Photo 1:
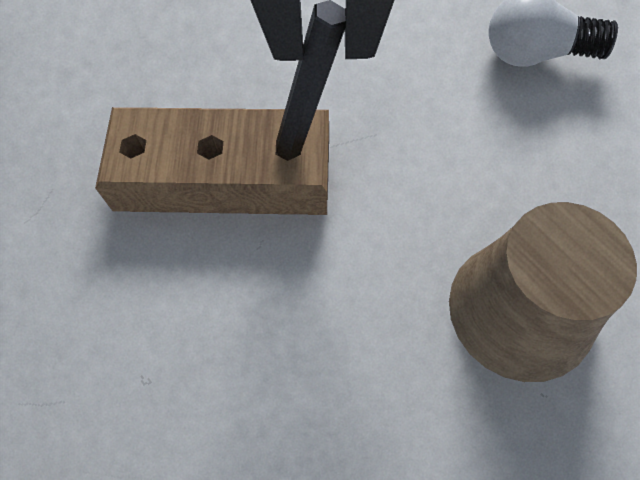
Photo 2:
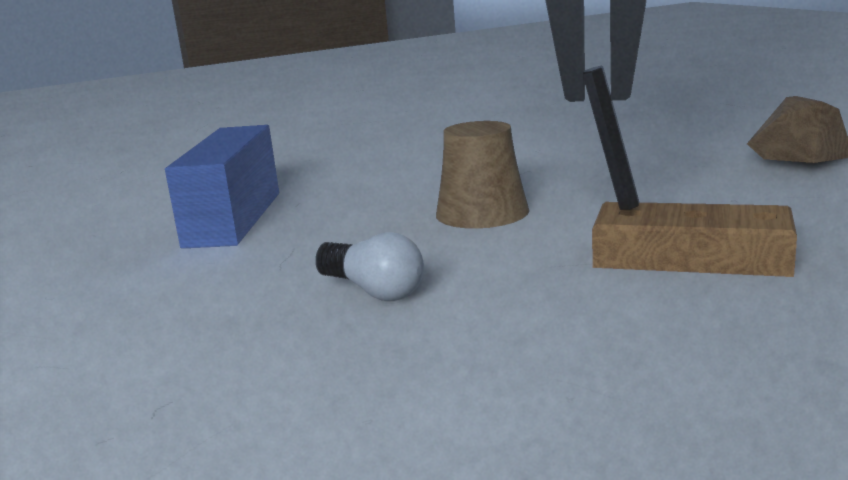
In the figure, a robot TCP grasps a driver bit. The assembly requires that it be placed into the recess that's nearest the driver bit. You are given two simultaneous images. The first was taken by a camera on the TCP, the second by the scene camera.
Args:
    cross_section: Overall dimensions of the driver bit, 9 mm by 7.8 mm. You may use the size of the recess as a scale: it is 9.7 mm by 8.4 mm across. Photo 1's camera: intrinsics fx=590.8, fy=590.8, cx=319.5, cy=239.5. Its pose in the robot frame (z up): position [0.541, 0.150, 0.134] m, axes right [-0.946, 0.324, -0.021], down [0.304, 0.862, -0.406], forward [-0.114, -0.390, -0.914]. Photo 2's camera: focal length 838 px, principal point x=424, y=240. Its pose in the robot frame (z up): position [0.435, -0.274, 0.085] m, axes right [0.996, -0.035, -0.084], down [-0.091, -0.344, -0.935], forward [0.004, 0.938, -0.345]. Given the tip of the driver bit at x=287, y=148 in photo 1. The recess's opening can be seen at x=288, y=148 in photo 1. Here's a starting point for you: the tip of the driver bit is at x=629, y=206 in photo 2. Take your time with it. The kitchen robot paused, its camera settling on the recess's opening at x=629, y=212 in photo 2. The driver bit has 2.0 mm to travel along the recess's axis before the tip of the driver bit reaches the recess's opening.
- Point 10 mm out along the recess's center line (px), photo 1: x=286, y=130
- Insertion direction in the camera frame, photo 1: [0.02, 0.41, 0.91]
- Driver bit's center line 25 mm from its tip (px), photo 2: x=614, y=149
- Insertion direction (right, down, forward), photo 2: [0.08, 0.93, 0.35]
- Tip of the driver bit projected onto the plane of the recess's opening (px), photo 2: x=629, y=211
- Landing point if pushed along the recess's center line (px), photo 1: x=288, y=152

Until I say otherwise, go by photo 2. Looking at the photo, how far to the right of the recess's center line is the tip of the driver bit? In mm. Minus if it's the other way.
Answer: +0.1

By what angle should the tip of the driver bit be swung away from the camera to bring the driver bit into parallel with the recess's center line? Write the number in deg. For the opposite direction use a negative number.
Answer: 0

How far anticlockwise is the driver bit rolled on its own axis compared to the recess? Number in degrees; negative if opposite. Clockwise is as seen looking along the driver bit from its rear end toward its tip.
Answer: +2

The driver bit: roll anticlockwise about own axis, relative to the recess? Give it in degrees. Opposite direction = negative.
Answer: +2

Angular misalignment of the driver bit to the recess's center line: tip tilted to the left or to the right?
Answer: Right

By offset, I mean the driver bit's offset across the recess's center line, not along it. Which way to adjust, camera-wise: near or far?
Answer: Near.

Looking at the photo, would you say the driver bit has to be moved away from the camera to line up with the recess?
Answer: No

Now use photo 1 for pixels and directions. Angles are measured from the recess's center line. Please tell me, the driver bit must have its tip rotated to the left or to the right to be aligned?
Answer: To the right.

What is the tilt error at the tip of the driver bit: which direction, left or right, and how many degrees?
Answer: Left, 14°
